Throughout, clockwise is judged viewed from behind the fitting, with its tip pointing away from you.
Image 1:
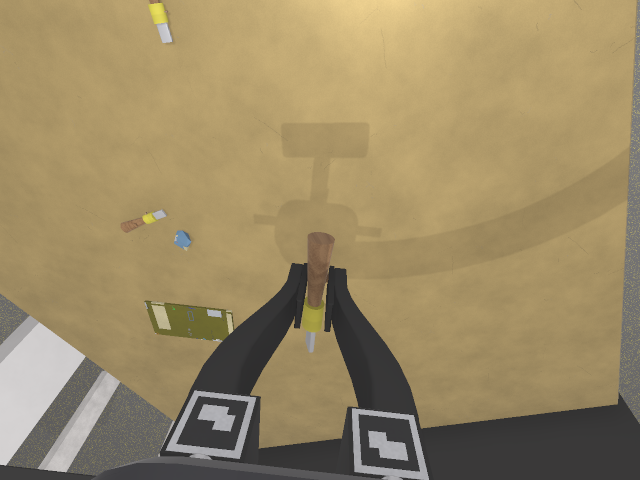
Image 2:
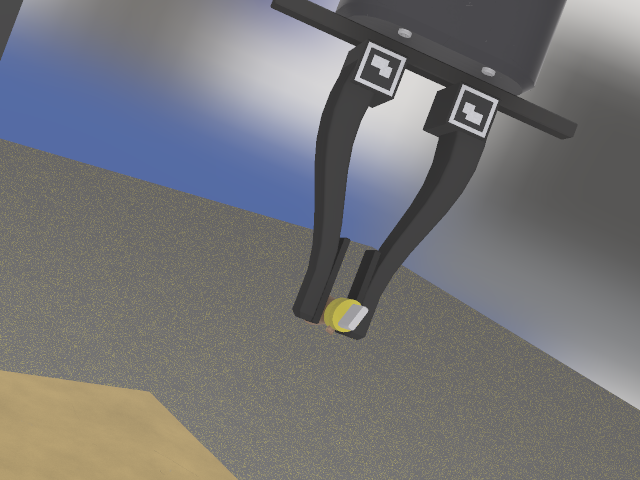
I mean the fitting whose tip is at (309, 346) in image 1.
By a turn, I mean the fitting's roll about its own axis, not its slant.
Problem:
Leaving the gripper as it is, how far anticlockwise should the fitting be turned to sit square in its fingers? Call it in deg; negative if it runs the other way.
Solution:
-17
